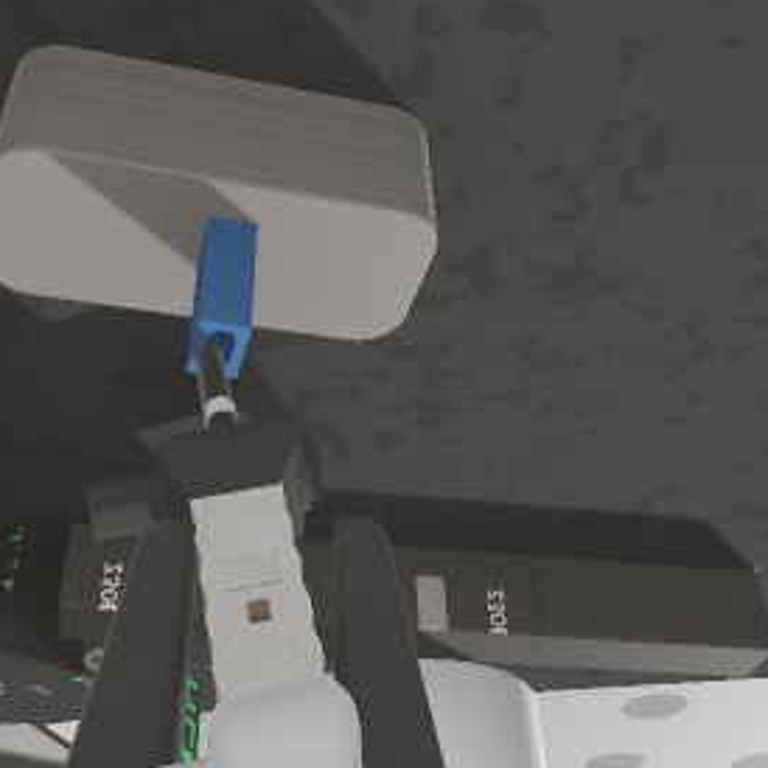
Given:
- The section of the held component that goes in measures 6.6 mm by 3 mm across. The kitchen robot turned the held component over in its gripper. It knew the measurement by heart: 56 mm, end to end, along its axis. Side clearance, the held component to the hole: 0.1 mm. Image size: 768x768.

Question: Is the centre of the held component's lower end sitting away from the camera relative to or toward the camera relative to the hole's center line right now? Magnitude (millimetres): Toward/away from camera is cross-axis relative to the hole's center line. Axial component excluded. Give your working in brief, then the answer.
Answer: Tip at (210, 368), hole at (218, 350)
Gap along the axis ≈ 1.1 mm
Pushed straight in, it lands at (211, 359)
Its miss has a component of 10.2 px away from the camera
Scale that way ≈ 5.48 px/mm
Offset = 10.2 / 5.48 = 1.9 mm
So: Away, 1.9 mm
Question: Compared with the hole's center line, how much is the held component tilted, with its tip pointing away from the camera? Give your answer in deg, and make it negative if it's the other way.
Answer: 18
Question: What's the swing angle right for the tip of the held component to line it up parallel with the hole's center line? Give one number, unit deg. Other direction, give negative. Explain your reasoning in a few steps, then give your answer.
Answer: Tip at (210, 368)
30 mm back along its center line: (248, 570)
If it were straight, that would be at (188, 632)
The difference has a component of 53.3 px right
At about 11.22 px/mm, that's 53.3 / 11.22 = 4.8 mm
Its tail end leans asin(4.8 / 30) = 9° that way, so its tip points left
So: 9
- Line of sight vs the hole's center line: 53 degrees
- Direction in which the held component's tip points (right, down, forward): [-0.22, -0.47, 0.85]
